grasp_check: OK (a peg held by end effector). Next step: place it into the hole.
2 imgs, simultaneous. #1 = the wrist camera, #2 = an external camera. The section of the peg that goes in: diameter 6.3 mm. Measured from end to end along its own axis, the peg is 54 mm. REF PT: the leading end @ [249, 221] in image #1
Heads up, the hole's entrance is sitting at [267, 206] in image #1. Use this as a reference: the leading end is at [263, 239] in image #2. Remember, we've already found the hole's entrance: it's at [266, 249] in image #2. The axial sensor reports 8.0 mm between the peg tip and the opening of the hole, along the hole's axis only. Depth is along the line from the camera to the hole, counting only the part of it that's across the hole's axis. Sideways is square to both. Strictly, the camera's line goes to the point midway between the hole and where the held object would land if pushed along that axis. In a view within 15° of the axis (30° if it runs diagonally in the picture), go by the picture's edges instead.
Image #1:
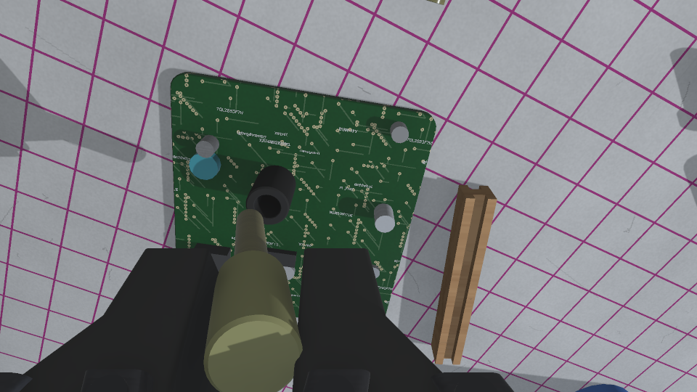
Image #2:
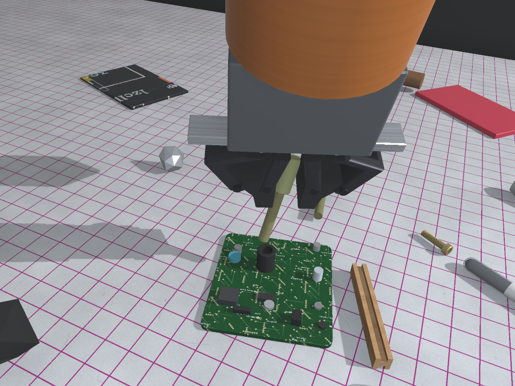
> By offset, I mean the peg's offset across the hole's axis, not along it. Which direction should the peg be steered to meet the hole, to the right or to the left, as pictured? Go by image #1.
It should be steered to the right.
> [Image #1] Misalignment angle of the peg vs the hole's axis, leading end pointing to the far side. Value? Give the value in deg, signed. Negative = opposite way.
17
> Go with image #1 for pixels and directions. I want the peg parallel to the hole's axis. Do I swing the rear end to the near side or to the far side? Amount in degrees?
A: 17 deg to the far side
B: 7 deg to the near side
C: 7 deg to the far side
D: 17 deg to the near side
A
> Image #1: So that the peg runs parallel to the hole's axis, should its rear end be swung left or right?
left
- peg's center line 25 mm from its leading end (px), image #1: [251, 262]
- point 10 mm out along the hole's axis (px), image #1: [259, 227]
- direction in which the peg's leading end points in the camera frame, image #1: [-0.24, -0.24, 0.94]
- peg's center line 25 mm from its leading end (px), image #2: [275, 202]
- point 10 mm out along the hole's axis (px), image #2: [267, 237]
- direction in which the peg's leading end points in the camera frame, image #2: [-0.28, 0.88, 0.37]
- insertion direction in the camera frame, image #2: [-0.05, 0.81, 0.58]
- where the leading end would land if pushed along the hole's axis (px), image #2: [262, 249]
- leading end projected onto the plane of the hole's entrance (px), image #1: [256, 205]
